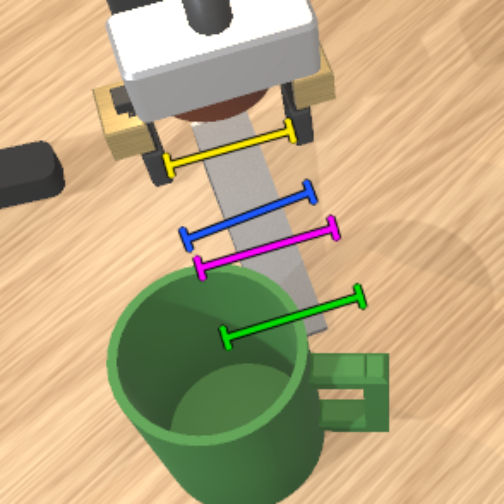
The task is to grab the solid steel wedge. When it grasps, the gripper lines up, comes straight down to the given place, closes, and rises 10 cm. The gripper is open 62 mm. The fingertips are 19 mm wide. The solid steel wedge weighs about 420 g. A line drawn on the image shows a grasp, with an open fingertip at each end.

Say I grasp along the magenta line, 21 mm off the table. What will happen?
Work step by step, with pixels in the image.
Open fingertips: (199, 268) and (333, 228)
Way in: clear.
Between the pads: nothing. They close 3 mm short of it.
Answer: The fingers miss it, and close on air.
